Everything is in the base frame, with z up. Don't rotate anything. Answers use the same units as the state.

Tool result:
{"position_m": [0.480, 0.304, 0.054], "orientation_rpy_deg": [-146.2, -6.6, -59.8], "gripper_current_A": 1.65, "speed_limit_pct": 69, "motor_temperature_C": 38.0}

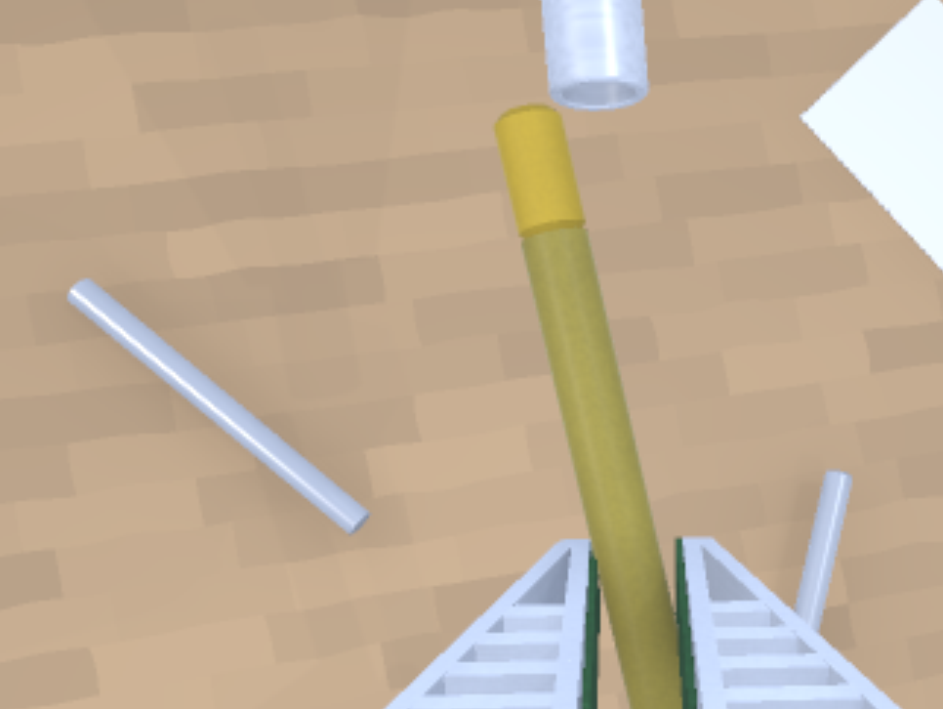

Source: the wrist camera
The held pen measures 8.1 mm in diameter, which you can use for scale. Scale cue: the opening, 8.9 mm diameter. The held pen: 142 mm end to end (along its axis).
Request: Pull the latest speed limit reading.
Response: 69%
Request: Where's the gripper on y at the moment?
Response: 0.304 m
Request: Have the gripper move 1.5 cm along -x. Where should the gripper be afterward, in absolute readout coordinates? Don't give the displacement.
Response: [0.465, 0.304, 0.054]
